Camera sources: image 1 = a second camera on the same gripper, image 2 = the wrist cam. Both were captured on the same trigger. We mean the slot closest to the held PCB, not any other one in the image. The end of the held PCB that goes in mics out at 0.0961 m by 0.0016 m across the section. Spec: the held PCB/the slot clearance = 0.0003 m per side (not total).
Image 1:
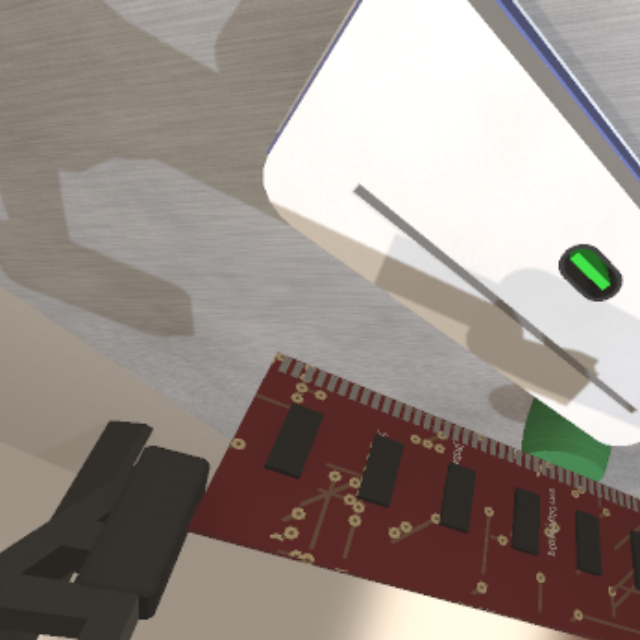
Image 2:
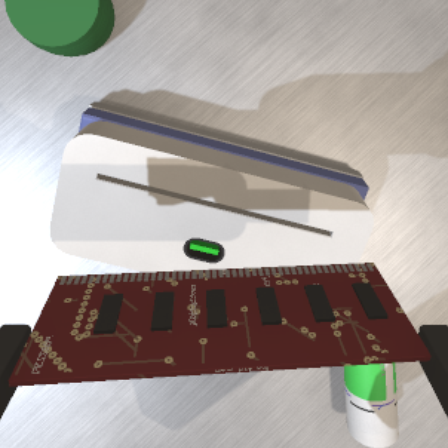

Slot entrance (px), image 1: (524, 324)
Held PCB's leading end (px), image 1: (517, 451)
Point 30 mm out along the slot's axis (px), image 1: (525, 416)
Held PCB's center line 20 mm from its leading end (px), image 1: (512, 538)
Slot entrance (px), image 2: (217, 206)
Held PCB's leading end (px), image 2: (220, 270)
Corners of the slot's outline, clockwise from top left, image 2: (102, 175), (328, 231), (326, 235), (101, 180)
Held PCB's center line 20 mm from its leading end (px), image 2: (224, 322)
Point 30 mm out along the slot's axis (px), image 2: (215, 252)
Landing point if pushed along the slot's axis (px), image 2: (222, 205)
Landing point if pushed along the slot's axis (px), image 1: (517, 322)
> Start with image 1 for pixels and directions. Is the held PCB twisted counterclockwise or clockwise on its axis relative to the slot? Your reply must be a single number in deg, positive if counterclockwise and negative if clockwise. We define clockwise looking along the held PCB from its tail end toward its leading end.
15
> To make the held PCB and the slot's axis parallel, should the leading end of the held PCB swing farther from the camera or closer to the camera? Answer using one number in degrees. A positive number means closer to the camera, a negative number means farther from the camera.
3
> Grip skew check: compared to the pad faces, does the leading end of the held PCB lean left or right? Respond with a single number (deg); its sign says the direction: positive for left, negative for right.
-4
